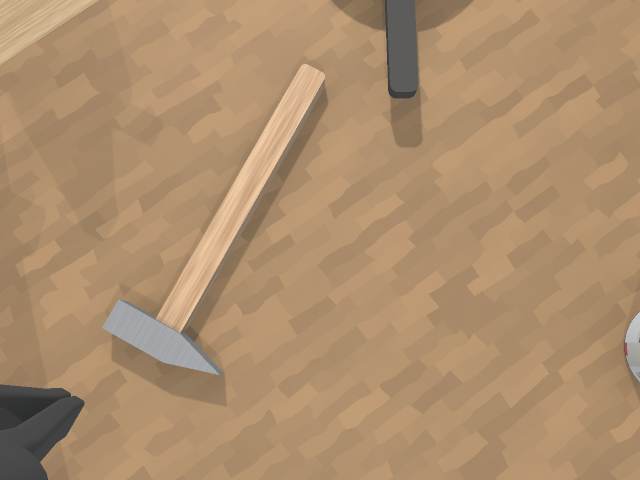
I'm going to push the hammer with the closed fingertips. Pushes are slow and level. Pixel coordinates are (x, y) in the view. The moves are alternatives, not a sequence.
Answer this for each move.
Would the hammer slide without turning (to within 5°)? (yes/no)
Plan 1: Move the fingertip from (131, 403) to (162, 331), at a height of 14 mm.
yes
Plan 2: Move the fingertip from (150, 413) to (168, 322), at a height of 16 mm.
yes
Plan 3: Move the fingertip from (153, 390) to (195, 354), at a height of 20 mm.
no
